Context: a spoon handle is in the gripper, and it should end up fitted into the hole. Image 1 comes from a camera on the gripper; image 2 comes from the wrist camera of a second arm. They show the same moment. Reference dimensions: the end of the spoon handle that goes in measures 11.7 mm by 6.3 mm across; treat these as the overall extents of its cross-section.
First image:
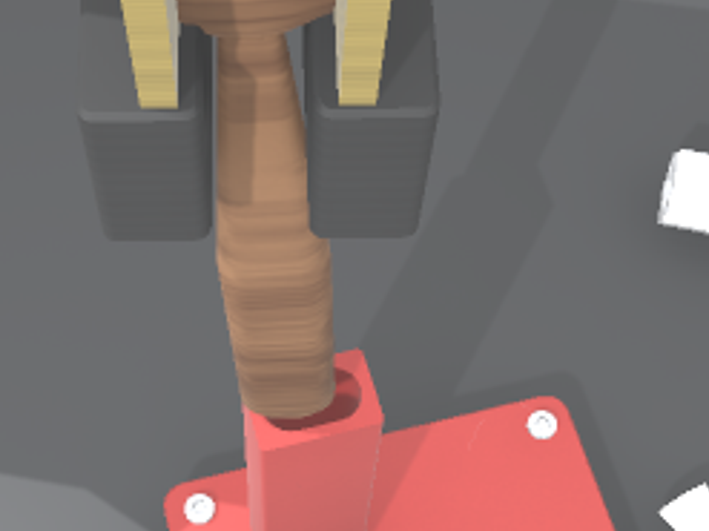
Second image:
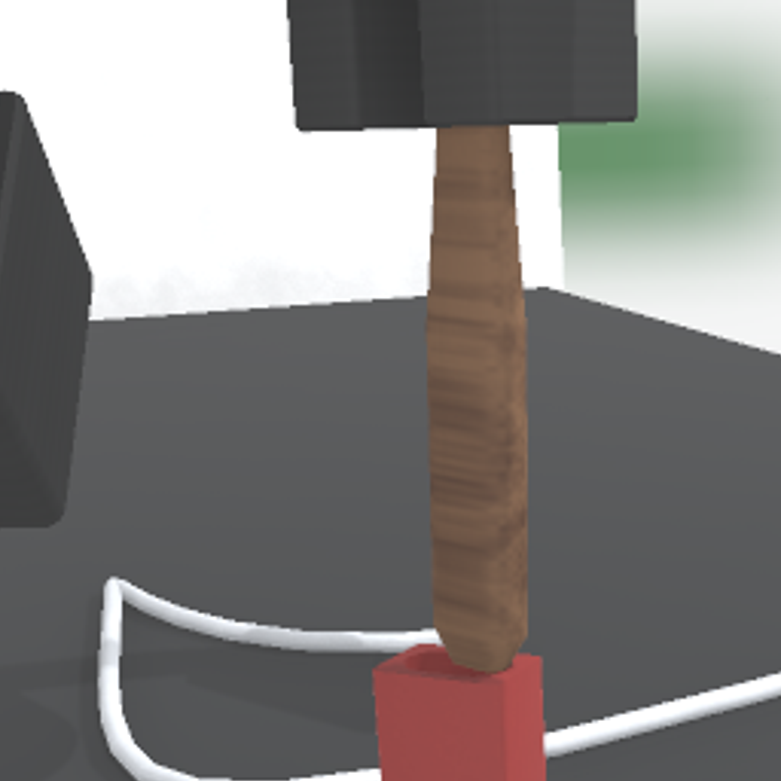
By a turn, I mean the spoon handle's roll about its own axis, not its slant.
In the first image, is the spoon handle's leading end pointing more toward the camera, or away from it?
away
